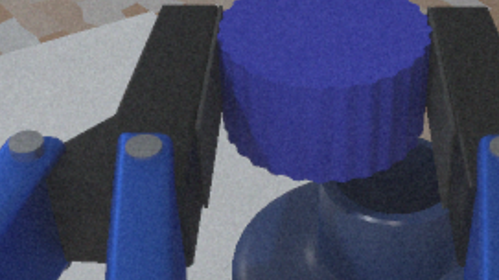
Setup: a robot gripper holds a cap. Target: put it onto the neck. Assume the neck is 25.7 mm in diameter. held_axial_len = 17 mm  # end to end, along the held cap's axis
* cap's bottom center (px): [323, 116]
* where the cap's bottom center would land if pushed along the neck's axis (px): [320, 185]
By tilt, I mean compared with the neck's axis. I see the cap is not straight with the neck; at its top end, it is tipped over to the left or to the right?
It is tipped to the left.
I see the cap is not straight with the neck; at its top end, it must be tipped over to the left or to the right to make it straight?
It must be tipped to the right.
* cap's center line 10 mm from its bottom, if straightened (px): [326, 65]
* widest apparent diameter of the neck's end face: 139 px
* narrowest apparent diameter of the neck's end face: 87 px
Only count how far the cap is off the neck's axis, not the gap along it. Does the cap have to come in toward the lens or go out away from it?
out
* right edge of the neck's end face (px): [462, 178]
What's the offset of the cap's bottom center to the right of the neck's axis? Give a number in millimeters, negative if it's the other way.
-12.4
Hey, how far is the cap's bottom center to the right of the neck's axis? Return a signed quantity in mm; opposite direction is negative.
-12.4
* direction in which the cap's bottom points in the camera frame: [-0.03, 0.88, 0.48]
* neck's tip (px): [393, 174]
